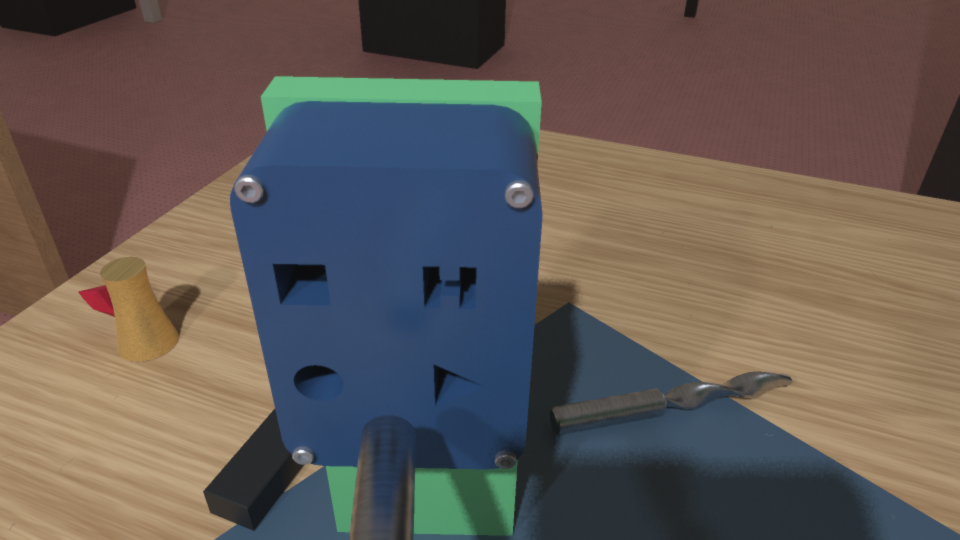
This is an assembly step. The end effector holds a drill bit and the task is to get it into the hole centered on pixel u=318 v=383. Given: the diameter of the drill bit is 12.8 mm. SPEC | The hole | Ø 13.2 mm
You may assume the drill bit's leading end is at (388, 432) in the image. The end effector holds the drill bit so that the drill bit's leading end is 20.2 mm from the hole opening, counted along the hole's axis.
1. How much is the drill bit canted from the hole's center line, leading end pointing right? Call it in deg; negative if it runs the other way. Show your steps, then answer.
Leading end at (388, 432)
20 mm back along its center line: (384, 498)
If it were straight, that would be at (377, 505)
The difference has a component of 5.1 px right
At about 4.7 px/mm, that's 5.1 / 4.7 = 1.1 mm
Its tail end leans asin(1.1 / 20) = 3° that way, so its leading end points left
=> -3
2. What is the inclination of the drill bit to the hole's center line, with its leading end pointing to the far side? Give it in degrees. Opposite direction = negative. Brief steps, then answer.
If it were straight, the drill bit would be seen about 50° from end-on
It's seen about 43° from end-on
Its tail end leans 50 - 43 = 7° to the near side, so its leading end points to the far side
=> 7
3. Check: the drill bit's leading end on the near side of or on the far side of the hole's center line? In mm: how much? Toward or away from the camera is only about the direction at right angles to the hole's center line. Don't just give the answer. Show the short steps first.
Leading end at (388, 432), hole at (318, 383)
Gap along the axis ≈ 20.2 mm
Pushed straight in, it lands at (398, 371)
Its miss has a component of 26.6 px to the near side
Scale that way ≈ 2.7 px/mm
Offset = 26.6 / 2.7 = 9.9 mm
=> near side, 9.9 mm
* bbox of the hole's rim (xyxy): [293, 365, 343, 400]
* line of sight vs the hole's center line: 47°
